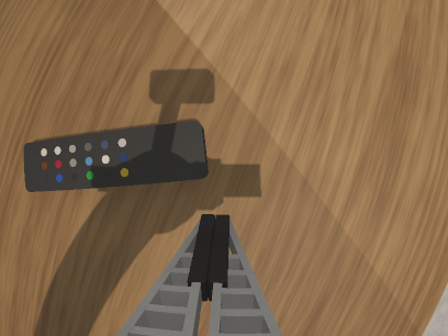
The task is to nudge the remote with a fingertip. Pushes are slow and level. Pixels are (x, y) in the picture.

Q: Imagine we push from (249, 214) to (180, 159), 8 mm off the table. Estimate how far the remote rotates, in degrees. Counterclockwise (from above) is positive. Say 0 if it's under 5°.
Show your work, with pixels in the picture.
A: In the picture, it goes mostly left.
The center of mass is at (106, 160).
The push's line passes above the center of mass.
Pushing left, above the center of mass, turns it counterclockwise.
Answer: 12
